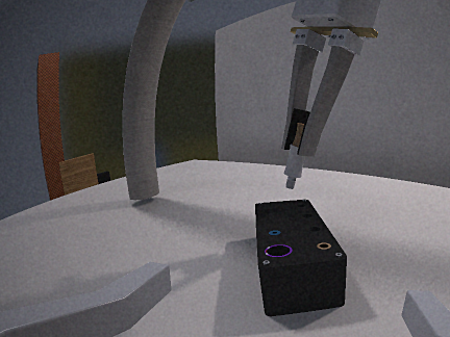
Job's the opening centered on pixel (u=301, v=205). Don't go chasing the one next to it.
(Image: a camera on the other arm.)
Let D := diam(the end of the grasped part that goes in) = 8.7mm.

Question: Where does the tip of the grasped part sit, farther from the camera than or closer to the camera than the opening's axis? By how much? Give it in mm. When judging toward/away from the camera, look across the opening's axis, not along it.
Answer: Hard to tell from this view: somewhere between 11 mm closer and 4 mm farther. I'd look again from closer, or from another side.
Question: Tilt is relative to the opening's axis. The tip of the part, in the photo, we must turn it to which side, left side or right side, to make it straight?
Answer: right
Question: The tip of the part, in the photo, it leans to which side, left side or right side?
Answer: left
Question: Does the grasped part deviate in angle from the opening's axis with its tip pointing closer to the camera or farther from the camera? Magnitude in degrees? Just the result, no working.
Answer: Farther, 3 degrees
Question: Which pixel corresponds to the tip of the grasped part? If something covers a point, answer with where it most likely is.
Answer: (289,187)
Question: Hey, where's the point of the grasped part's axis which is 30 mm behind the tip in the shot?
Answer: (296,159)
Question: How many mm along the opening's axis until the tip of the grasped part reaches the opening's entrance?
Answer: 21 mm
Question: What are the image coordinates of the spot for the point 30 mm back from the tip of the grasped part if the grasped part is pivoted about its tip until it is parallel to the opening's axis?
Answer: (288,158)
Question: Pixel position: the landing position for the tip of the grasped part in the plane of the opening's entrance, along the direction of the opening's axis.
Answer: (290,206)
